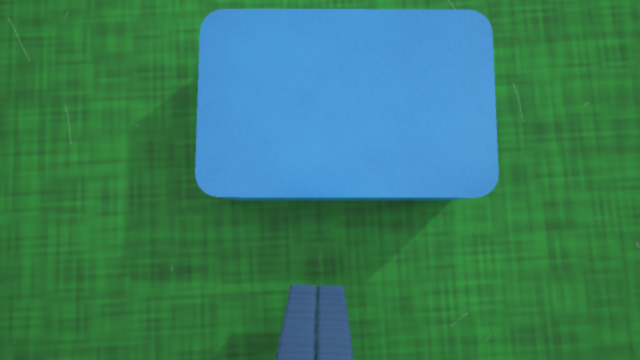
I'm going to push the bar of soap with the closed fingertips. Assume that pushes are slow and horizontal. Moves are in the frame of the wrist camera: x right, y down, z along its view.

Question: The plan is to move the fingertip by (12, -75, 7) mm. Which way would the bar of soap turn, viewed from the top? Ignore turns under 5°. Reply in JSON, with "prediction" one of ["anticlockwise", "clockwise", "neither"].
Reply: {"prediction": "neither"}

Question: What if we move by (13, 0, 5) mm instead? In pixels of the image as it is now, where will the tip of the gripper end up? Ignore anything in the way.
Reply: (357, 296)

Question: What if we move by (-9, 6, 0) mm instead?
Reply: (288, 321)

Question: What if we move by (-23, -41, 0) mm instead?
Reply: (244, 170)

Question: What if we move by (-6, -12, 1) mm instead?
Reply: (298, 263)

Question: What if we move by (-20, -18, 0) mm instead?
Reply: (252, 245)
